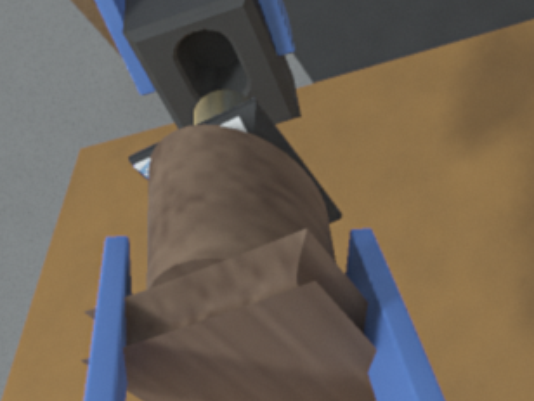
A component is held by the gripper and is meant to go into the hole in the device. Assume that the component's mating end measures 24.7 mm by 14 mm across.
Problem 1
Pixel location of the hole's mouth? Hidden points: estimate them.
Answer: (212, 70)

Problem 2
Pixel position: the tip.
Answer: (235, 124)

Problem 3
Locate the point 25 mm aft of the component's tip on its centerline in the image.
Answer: (243, 205)

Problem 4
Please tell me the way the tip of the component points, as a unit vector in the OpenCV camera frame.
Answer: [0.02, -0.66, 0.75]

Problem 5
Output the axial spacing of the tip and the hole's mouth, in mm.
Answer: 19.3 mm

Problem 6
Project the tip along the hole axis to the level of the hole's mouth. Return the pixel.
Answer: (229, 71)

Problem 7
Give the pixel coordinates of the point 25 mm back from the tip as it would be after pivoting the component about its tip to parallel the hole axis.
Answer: (243, 205)

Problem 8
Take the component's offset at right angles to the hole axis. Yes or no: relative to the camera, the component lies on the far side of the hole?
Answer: Yes

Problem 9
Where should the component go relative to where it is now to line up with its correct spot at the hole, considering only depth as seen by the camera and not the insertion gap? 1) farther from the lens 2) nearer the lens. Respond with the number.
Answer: 2

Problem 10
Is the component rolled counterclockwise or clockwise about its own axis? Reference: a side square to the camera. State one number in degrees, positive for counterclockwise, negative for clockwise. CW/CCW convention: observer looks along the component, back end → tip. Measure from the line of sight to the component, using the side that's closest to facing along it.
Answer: 25

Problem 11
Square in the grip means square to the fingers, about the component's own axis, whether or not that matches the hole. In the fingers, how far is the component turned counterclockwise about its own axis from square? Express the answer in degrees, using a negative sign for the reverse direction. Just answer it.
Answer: 32

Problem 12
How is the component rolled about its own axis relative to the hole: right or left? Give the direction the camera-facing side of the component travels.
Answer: left
